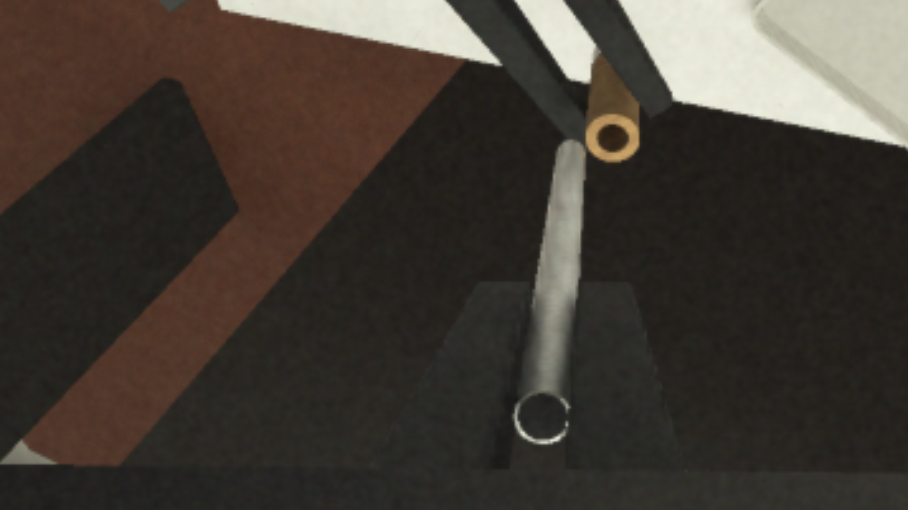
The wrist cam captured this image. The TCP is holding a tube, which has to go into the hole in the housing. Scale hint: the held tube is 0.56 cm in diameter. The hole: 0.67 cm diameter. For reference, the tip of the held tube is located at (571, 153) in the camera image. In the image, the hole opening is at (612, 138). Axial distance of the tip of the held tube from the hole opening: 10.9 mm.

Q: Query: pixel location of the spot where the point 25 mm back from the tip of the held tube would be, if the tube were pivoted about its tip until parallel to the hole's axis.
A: (563, 227)
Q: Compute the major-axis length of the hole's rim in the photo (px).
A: 32 px
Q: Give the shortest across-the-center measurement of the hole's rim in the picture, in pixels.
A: 28 px
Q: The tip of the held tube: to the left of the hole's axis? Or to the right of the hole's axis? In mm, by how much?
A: left, 8.1 mm
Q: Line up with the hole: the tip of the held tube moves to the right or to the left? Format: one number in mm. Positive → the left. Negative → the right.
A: -8.1
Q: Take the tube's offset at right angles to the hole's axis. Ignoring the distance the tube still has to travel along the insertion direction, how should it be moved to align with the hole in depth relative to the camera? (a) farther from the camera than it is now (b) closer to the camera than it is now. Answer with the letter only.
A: a
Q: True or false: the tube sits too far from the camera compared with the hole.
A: False
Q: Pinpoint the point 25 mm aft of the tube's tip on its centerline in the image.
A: (567, 190)
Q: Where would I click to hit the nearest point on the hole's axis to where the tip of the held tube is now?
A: (611, 165)
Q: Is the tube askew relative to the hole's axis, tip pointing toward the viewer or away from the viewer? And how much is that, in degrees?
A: away, 16°
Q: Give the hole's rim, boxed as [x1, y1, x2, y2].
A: [596, 124, 628, 152]
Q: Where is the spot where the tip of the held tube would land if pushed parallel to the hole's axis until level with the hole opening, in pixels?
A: (573, 126)
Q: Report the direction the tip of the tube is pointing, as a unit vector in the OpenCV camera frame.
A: [0.02, -0.16, 0.99]
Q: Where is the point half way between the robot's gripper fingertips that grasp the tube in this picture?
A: (554, 295)
